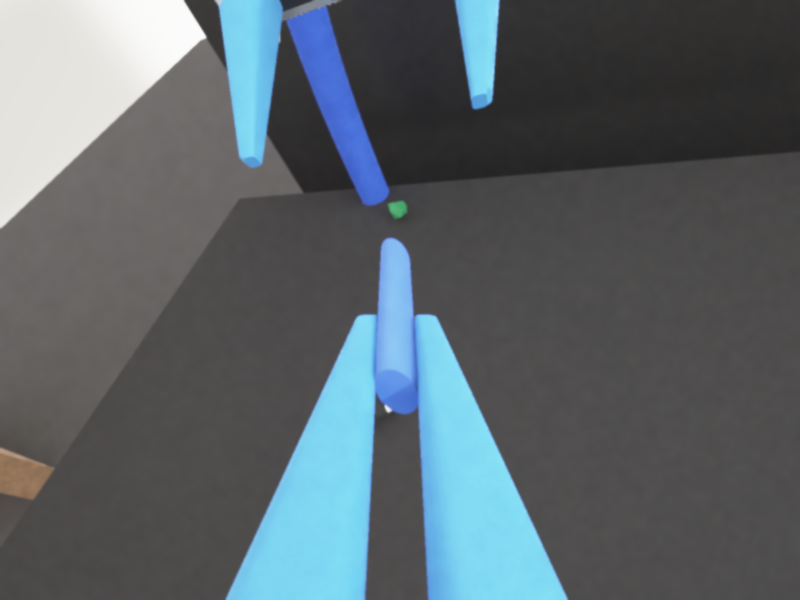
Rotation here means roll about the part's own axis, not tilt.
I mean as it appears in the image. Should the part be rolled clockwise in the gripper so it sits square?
yes

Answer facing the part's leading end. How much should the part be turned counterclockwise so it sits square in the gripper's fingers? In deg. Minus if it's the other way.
21

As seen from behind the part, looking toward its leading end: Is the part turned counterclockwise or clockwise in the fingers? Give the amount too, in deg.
21° counterclockwise

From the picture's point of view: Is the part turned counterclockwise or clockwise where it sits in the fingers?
counterclockwise
